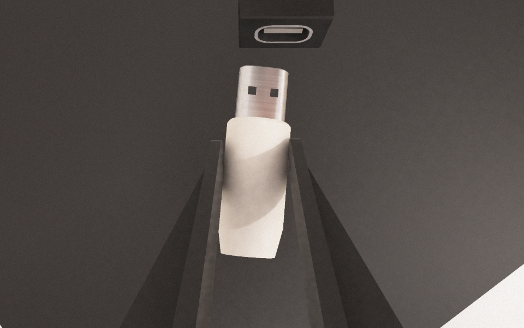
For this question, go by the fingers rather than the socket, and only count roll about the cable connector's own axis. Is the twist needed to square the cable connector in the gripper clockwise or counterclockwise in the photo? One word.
counterclockwise
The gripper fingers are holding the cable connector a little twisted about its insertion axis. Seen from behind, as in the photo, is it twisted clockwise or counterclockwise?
Clockwise
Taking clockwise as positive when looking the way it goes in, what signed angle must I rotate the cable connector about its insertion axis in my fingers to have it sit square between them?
-5°
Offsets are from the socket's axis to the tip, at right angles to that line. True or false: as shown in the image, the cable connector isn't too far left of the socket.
False
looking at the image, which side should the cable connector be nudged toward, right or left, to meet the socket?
right
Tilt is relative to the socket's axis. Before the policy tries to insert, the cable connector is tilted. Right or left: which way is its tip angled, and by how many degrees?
Right, 6 degrees
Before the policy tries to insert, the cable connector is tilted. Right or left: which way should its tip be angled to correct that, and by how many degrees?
Left, 6 degrees
